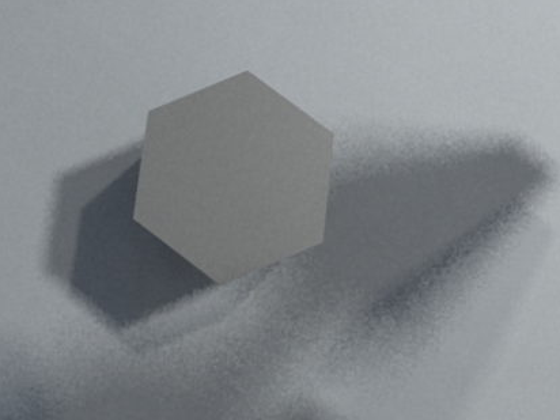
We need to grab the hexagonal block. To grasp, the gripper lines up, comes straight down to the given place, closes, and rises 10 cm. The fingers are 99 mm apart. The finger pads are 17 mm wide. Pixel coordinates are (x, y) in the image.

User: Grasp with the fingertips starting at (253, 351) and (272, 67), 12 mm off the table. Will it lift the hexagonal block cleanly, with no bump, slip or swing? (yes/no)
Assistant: yes
